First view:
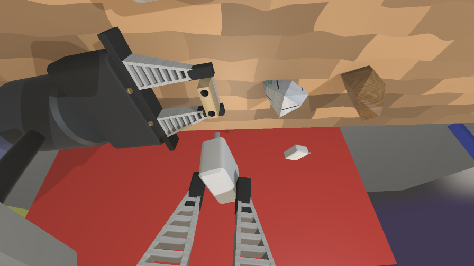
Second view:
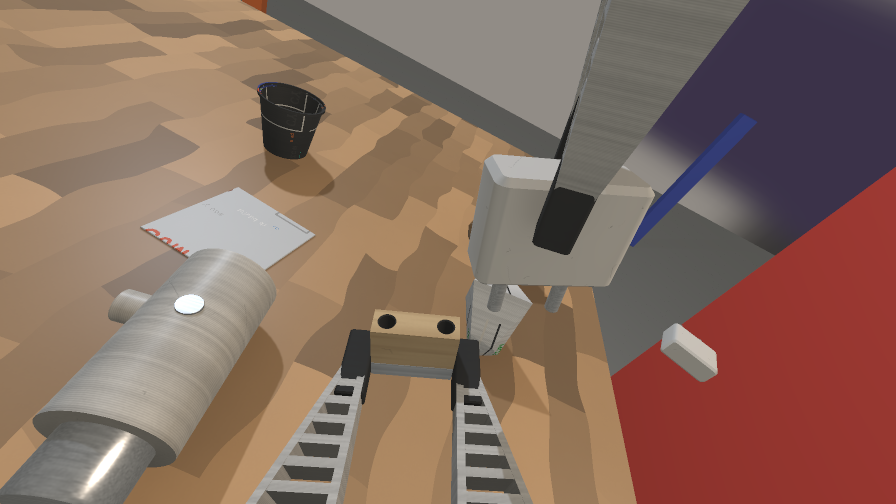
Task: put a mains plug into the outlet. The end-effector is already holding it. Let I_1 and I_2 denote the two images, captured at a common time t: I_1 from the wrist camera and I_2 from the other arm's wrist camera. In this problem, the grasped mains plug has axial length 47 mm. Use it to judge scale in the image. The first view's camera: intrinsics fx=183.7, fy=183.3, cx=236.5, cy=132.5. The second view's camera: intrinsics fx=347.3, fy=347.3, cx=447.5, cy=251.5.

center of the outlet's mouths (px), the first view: (208, 103)
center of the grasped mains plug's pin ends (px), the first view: (221, 141)
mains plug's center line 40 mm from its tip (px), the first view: (221, 181)
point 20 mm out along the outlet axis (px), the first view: (204, 119)
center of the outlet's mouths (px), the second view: (416, 324)
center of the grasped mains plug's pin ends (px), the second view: (522, 308)
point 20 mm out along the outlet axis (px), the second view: (421, 279)
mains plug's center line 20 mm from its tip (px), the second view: (539, 258)
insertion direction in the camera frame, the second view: [-0.12, 0.77, 0.63]
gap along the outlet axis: 8.9 mm
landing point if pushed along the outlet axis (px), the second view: (515, 326)
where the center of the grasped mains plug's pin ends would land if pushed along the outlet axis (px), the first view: (221, 134)
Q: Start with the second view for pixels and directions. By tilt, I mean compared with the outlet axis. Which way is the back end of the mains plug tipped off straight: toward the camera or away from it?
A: The back end is tipped away from the camera.
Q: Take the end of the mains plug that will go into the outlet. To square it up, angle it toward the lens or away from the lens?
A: Away from the lens
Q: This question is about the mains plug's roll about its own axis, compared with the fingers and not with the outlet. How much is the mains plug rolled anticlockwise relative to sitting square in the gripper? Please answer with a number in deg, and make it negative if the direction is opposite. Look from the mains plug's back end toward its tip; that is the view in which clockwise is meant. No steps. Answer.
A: 24
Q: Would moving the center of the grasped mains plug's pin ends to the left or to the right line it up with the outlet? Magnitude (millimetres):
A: left, 31.4 mm
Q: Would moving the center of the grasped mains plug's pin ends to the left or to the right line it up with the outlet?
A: left
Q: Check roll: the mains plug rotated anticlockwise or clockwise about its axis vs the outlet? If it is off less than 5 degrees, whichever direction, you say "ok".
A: anticlockwise
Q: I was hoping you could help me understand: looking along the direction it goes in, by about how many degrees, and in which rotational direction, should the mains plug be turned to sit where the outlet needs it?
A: 6° clockwise
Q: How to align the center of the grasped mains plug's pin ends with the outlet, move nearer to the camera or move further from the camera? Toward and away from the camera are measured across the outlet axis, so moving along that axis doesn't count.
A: nearer
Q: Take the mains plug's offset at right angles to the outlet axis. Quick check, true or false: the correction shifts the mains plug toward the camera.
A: True
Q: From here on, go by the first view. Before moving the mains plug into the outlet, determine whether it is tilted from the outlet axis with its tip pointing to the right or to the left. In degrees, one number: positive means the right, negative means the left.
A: -4
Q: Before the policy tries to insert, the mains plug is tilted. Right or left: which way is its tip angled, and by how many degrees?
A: Left, 4 degrees
